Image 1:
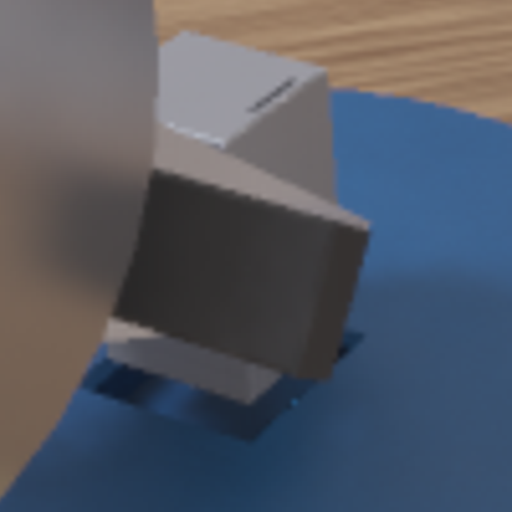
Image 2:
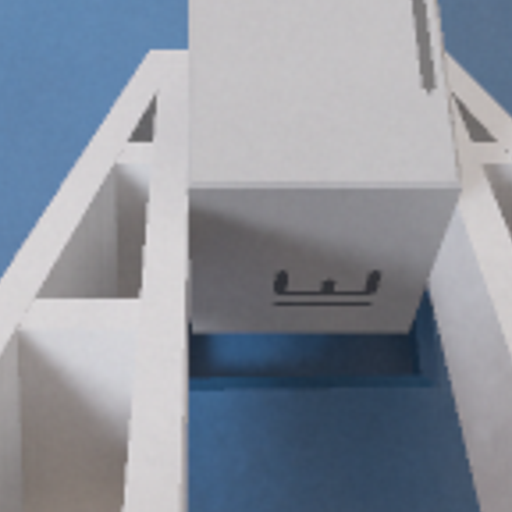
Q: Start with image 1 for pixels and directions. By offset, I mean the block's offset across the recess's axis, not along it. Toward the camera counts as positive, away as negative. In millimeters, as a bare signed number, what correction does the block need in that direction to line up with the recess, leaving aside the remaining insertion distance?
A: 1.1

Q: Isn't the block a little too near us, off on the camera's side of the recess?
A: No

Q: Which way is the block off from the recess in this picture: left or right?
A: right

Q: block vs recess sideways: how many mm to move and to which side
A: 0.9 mm, left

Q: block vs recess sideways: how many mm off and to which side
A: 0.9 mm, right
